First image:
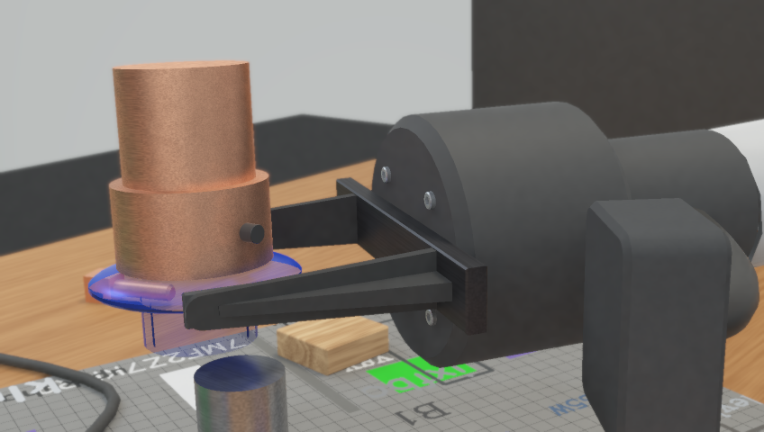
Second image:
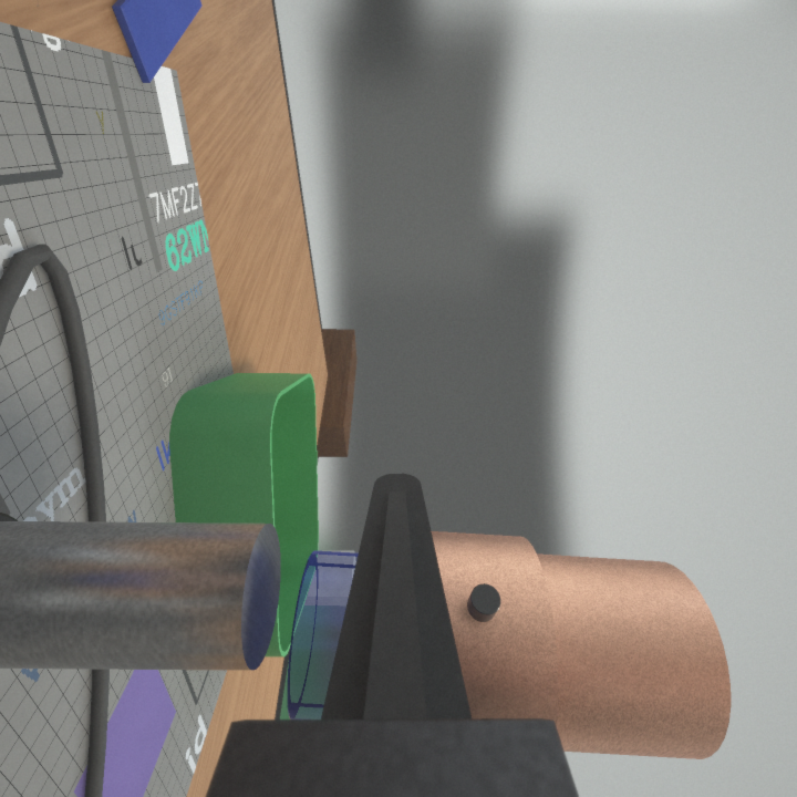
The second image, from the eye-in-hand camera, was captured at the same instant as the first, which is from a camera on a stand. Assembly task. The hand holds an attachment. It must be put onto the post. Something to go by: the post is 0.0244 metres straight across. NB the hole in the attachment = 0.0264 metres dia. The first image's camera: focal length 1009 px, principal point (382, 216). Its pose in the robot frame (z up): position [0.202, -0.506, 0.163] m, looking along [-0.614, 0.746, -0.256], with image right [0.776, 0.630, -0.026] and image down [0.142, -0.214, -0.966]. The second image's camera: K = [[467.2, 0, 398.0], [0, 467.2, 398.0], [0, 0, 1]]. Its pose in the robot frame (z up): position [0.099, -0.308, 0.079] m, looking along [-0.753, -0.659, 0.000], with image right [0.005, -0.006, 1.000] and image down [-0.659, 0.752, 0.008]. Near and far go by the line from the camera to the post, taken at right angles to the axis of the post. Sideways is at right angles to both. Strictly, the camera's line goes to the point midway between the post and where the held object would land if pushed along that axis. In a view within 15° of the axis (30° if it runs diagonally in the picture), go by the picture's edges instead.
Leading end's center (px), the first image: (201, 338)
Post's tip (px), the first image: (239, 372)
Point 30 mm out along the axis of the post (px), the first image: (232, 265)
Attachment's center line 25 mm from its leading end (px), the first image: (195, 251)
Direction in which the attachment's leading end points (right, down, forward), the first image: [0.03, 0.98, 0.20]
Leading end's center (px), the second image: (304, 630)
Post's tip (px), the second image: (263, 592)
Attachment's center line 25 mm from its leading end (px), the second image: (425, 637)
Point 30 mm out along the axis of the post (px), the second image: (429, 594)
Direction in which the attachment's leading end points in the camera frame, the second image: [-1.00, -0.06, -0.01]
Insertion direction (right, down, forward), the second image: [-1.00, -0.01, 0.00]
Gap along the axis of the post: 5.3 mm
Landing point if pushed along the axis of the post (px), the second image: (279, 629)
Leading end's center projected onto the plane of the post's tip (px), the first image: (202, 356)
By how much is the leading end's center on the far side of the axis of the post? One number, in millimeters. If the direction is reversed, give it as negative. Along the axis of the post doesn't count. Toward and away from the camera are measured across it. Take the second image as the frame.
15.6
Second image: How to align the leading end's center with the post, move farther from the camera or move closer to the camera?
Closer
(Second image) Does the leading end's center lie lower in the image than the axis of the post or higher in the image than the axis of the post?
Lower
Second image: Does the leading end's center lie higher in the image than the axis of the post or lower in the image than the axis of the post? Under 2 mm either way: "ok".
Lower
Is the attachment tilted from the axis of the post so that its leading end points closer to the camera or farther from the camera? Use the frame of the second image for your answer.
Closer
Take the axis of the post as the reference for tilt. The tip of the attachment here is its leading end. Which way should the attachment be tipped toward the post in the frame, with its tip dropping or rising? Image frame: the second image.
dropping
